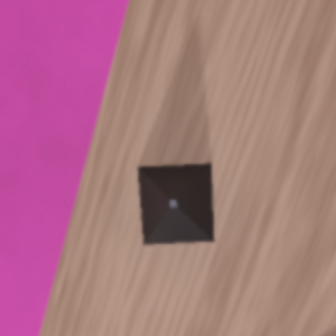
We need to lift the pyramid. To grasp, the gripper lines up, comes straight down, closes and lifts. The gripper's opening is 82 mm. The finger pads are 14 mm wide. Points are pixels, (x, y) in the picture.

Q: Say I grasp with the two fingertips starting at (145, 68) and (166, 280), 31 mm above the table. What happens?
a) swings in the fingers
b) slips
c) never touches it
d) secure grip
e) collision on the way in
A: d
